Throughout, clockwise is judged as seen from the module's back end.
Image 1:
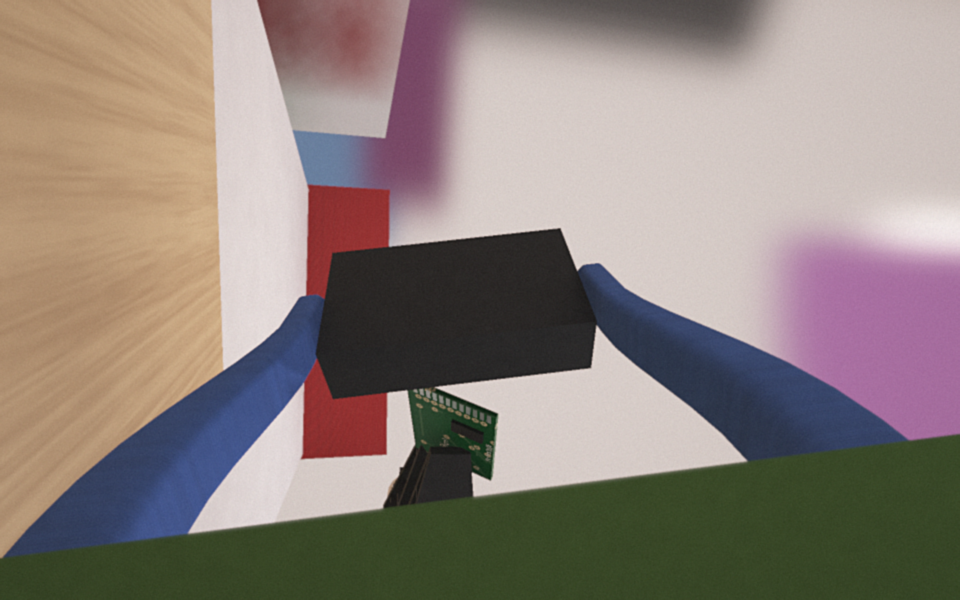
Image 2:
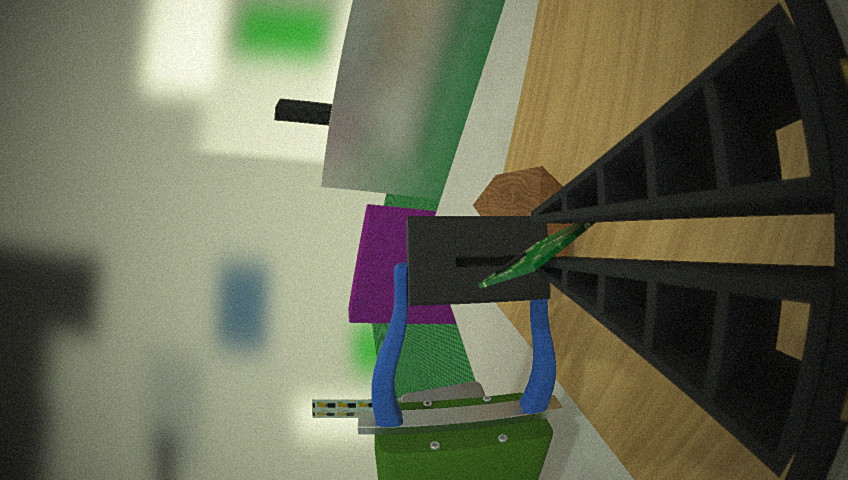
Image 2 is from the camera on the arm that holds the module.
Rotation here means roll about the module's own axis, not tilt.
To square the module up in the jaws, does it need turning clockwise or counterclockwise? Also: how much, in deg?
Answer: 31° clockwise
